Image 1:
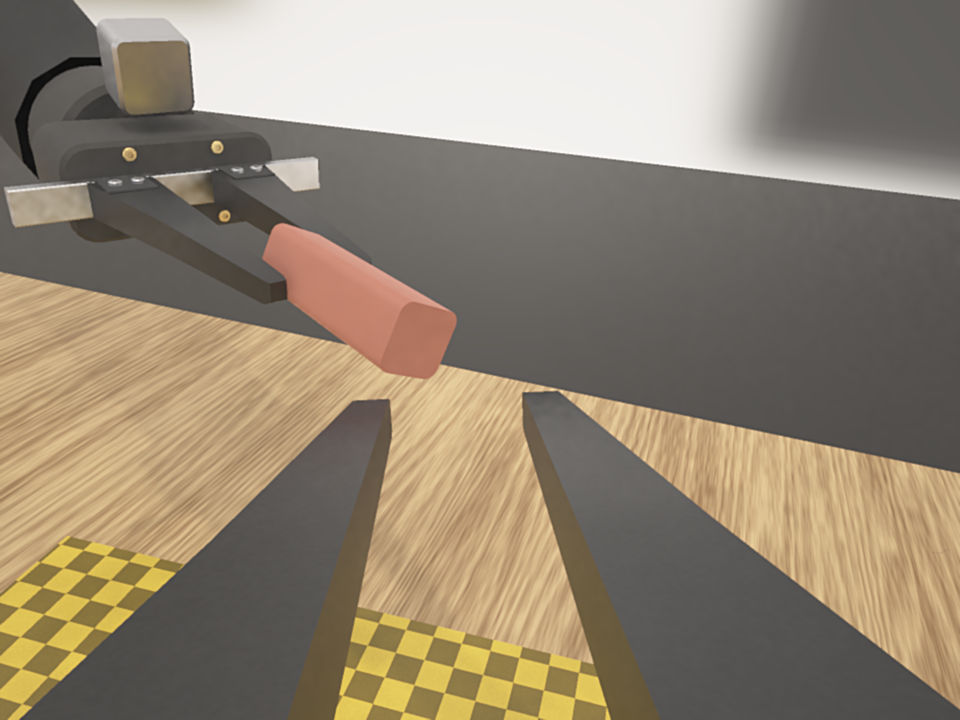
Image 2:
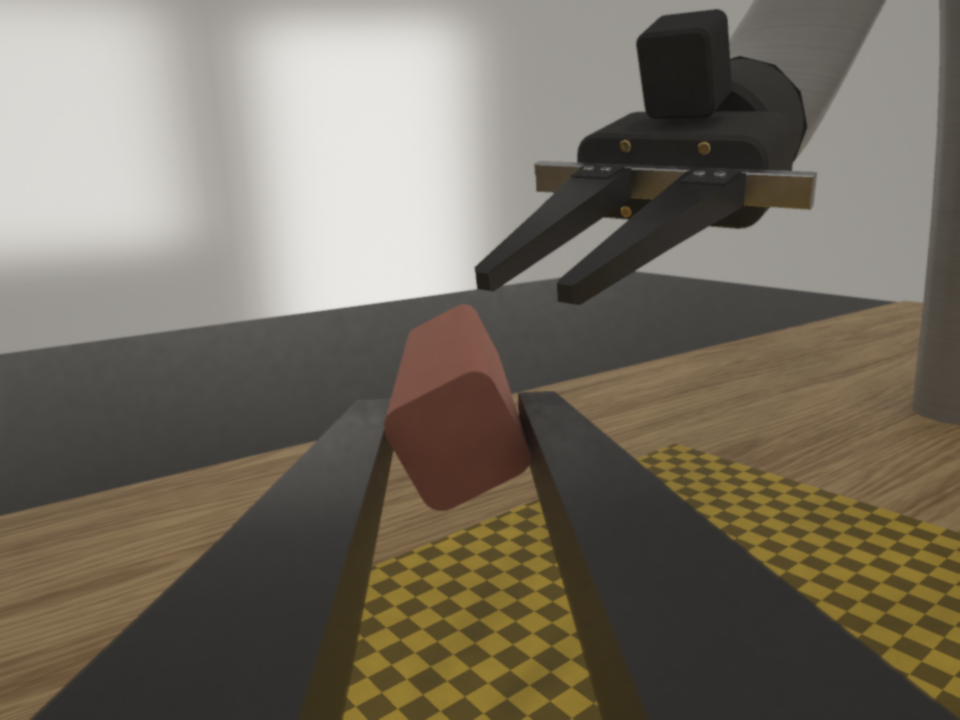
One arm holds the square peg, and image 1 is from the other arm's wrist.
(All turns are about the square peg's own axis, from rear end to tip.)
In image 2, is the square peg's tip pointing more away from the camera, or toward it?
away

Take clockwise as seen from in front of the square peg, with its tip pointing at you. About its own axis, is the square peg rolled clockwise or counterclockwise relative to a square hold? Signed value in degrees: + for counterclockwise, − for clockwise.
-25

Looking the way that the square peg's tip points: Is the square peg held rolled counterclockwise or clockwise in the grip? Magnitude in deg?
25° counterclockwise

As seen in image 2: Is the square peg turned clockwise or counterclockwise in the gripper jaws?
counterclockwise
